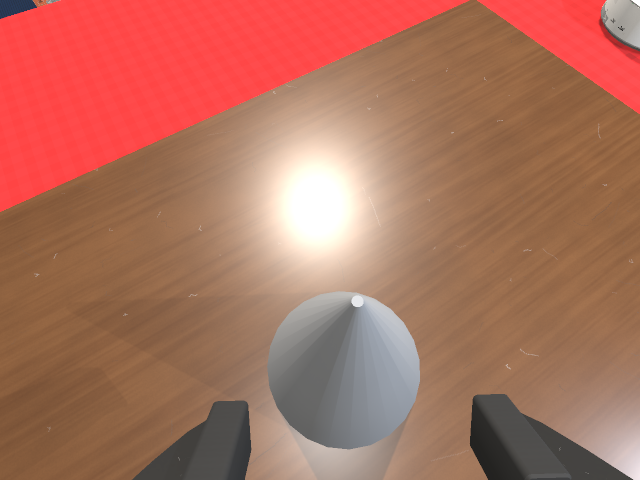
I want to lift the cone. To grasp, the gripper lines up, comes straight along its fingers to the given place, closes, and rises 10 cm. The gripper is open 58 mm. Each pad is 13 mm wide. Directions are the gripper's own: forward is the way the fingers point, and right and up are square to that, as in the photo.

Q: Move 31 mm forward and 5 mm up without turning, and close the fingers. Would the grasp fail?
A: Yes.
